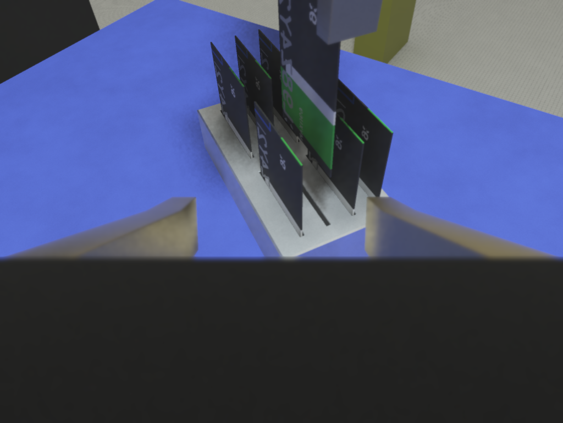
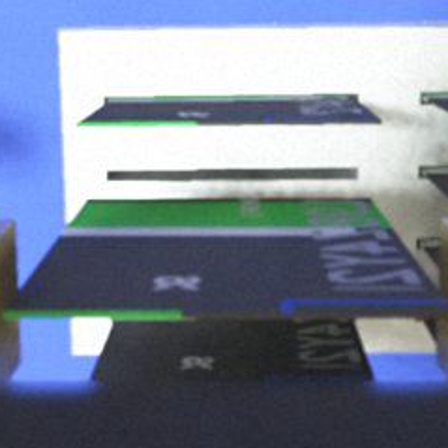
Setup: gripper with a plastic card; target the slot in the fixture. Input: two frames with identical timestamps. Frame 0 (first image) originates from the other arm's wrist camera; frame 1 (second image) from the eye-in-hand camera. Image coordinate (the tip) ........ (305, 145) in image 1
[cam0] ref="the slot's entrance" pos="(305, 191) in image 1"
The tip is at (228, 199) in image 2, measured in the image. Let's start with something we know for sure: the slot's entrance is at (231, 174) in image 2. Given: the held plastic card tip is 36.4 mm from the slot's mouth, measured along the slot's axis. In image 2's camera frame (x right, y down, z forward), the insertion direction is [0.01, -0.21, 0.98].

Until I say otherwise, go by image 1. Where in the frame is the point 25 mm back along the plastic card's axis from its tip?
(305, 104)

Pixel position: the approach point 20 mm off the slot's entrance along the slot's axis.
(305, 167)

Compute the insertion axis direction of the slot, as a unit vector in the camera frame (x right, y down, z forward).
[0.03, 0.64, 0.76]

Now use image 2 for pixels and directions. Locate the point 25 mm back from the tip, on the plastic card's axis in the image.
(228, 223)

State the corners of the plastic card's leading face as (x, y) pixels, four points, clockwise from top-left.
(94, 197), (362, 197), (362, 201), (94, 201)

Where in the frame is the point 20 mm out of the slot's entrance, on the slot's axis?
(230, 188)

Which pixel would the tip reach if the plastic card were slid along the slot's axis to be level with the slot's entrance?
(230, 172)

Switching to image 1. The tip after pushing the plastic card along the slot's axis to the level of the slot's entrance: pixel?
(304, 192)

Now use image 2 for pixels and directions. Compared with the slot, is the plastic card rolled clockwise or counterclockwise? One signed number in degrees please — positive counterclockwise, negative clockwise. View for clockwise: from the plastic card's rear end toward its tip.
-1

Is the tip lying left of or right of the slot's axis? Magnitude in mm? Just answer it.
0.3 mm left

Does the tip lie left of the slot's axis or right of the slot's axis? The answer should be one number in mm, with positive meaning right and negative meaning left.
-0.3

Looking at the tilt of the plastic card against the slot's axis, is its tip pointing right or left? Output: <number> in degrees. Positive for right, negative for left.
-1

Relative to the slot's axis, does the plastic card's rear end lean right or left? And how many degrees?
1° right

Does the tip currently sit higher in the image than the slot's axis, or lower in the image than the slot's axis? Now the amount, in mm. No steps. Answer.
0.4 mm higher

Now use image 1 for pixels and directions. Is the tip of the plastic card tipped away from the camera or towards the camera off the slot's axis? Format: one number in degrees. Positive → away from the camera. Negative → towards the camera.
-1
